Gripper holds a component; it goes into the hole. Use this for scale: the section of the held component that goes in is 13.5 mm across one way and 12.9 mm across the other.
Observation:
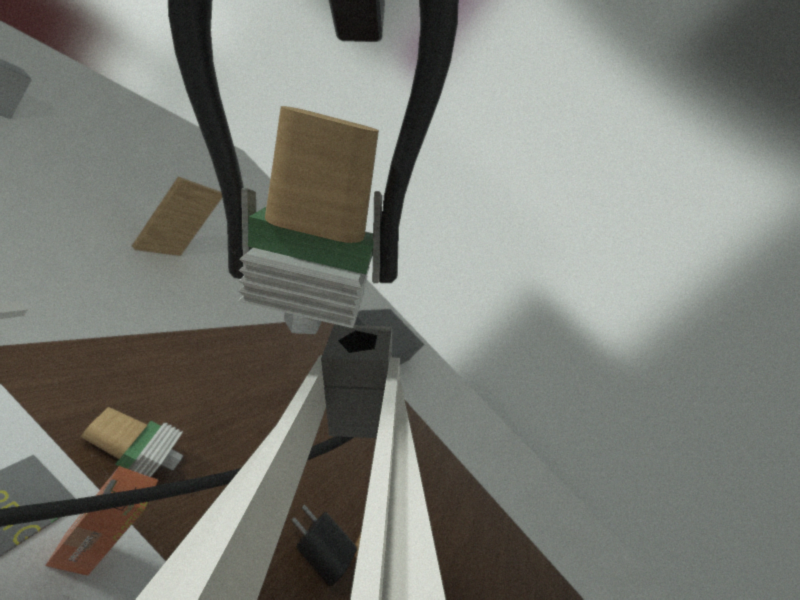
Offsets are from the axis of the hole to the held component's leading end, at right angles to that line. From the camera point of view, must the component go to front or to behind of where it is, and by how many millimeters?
To behind, 2 mm

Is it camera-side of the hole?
Yes.

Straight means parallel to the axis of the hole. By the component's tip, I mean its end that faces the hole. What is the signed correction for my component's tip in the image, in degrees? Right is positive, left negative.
12°

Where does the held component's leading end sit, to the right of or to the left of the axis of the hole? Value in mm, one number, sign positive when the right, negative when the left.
-20

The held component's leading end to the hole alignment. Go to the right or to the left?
Right
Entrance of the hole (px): (358, 341)
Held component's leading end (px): (303, 324)
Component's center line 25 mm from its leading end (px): (311, 261)
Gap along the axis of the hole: 11 mm
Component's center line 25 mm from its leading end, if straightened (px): (295, 260)
